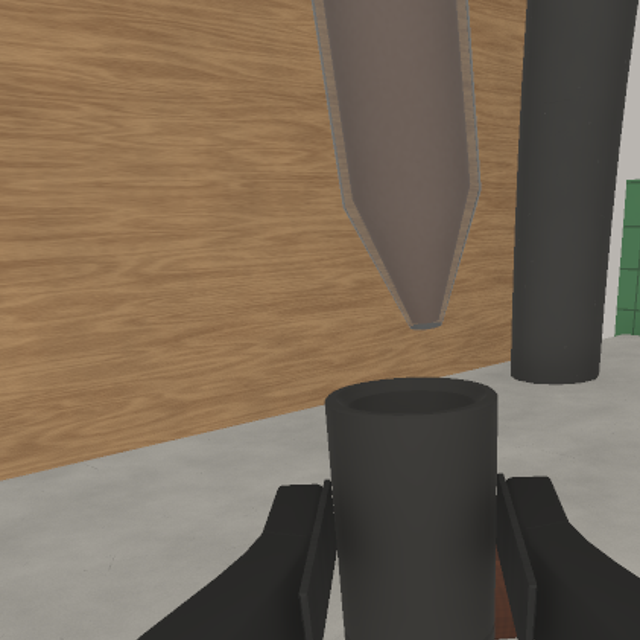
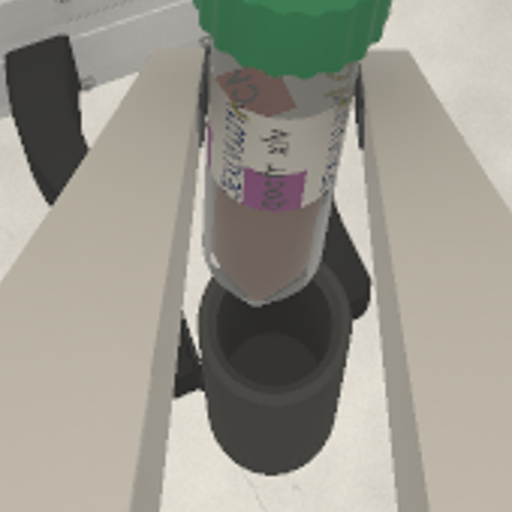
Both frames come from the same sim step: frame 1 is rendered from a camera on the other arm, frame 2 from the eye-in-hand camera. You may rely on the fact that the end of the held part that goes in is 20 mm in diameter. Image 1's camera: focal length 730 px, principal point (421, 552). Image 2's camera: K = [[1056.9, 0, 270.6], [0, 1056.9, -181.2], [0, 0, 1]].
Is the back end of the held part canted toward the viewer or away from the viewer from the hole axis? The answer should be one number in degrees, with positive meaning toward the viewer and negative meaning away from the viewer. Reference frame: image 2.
-6

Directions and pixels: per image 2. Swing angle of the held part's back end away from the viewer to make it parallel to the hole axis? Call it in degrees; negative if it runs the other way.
-6

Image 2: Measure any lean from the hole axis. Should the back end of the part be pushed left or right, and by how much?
Left, 3°

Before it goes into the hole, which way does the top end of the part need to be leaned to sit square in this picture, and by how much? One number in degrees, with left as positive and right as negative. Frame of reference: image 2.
3°

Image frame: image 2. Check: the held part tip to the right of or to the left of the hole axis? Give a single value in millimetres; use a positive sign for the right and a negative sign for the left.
-3

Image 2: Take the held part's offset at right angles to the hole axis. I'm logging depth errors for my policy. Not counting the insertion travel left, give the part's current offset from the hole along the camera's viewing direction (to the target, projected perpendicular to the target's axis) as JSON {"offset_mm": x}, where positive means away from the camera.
{"offset_mm": 1}

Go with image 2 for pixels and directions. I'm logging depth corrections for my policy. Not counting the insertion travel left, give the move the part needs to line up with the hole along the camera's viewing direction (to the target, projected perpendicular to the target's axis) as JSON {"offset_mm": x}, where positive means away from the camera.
{"offset_mm": -1}
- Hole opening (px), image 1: (411, 394)
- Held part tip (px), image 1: (425, 325)
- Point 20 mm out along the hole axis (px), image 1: (406, 263)
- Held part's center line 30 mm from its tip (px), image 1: (400, 100)
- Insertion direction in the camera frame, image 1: [0.03, 0.91, 0.42]
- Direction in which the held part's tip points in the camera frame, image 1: [0.12, 0.87, 0.48]
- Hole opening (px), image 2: (274, 319)
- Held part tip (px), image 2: (256, 291)
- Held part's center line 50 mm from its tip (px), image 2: (275, 132)
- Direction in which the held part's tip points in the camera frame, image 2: [-0.06, 0.76, 0.65]
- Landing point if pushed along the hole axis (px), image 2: (256, 313)
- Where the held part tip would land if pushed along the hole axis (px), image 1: (427, 397)

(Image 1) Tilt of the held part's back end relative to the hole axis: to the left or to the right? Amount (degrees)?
Left, 5°

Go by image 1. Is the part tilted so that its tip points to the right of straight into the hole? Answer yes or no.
yes
